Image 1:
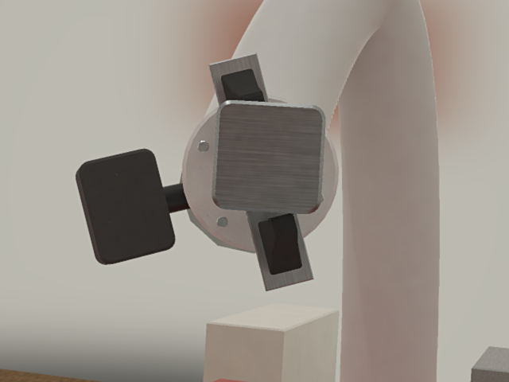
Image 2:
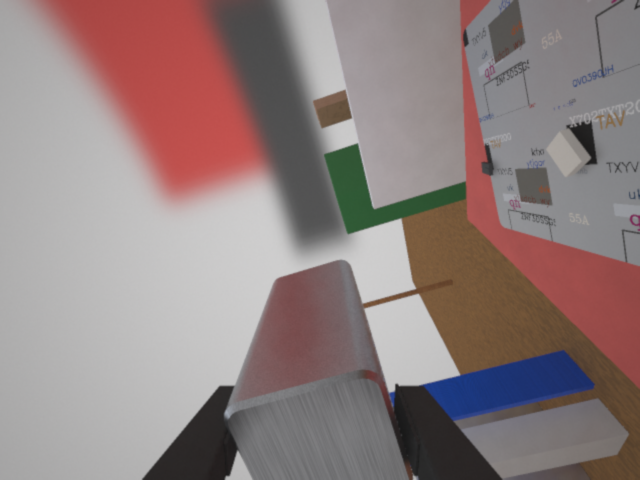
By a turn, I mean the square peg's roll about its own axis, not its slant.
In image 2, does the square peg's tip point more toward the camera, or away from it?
Away
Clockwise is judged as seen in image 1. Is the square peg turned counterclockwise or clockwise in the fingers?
Clockwise
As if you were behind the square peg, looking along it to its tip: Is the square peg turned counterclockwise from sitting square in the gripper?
Yes
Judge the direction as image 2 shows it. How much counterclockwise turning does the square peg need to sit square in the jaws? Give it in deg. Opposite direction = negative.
-18
